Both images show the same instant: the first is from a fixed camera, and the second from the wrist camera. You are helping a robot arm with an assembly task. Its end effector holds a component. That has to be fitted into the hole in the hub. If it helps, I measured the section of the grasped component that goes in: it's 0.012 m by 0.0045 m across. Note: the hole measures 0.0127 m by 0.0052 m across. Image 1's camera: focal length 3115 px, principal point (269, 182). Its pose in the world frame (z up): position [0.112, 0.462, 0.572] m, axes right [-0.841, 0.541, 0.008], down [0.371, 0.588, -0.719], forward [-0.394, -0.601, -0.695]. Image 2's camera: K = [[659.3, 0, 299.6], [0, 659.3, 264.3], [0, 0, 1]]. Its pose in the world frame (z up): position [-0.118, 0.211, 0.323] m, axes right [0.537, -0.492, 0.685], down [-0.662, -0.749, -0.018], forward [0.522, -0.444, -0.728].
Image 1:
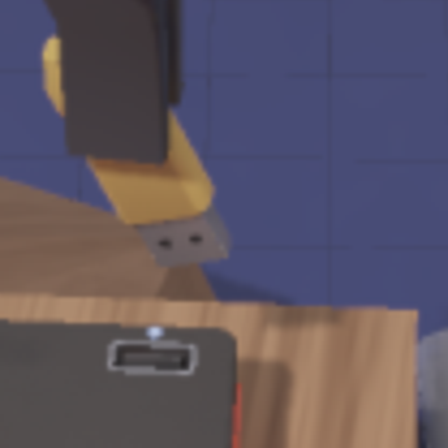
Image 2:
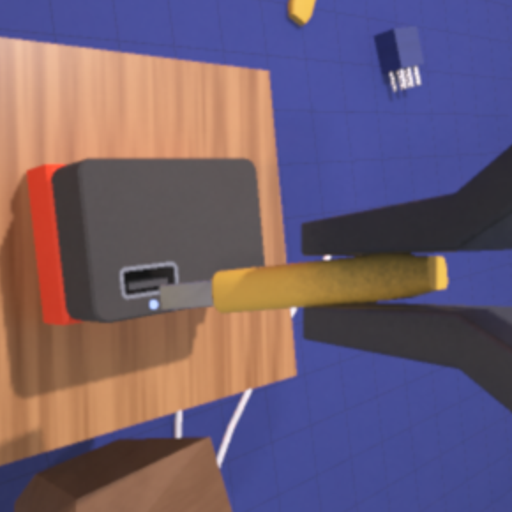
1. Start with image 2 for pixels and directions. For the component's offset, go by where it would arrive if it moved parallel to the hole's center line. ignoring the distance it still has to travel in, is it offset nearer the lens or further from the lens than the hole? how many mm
nearer the lens, 7 mm
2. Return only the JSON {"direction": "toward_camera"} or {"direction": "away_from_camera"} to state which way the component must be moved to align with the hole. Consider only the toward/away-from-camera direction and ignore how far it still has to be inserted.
{"direction": "away_from_camera"}
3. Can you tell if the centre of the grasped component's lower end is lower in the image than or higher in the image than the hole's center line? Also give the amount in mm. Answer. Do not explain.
3 mm lower
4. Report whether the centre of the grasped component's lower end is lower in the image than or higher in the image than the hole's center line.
lower
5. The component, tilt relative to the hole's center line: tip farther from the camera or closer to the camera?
closer
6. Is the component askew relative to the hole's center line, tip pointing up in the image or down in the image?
down
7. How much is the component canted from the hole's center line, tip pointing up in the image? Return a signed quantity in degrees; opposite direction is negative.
-5.4
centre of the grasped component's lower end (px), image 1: (195, 253)
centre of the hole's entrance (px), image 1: (152, 357)
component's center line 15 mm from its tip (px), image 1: (160, 192)
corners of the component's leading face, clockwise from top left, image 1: (163, 247), (232, 237), (228, 259), (158, 269)
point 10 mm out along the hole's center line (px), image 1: (151, 315)
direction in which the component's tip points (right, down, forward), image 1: [0.34, 0.65, 0.67]
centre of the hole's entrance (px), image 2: (150, 279)
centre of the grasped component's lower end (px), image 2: (180, 297)
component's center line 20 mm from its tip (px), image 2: (273, 288)
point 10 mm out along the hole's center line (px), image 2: (175, 279)
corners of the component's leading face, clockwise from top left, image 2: (158, 285), (198, 284), (199, 307), (160, 310)
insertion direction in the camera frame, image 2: [-0.69, 0.02, 0.73]
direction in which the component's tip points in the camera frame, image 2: [-0.89, 0.10, 0.44]
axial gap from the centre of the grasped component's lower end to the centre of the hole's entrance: 22 mm
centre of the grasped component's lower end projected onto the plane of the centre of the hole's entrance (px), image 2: (121, 295)
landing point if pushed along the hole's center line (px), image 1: (196, 348)
